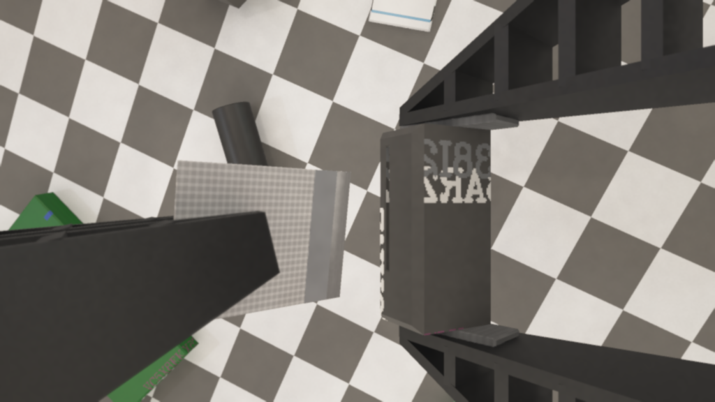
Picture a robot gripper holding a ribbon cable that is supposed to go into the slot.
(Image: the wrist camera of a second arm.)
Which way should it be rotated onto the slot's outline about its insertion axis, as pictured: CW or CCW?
CCW

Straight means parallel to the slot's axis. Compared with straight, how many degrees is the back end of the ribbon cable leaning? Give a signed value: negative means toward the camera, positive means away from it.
-16.0°

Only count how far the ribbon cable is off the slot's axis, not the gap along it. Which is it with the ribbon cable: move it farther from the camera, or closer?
Move it closer to the camera, 1 mm.

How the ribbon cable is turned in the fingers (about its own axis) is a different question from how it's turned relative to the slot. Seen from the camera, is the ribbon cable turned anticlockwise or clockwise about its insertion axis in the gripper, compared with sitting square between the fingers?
Clockwise

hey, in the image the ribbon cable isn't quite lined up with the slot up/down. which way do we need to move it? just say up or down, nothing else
up

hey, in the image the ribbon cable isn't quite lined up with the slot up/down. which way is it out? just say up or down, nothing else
down
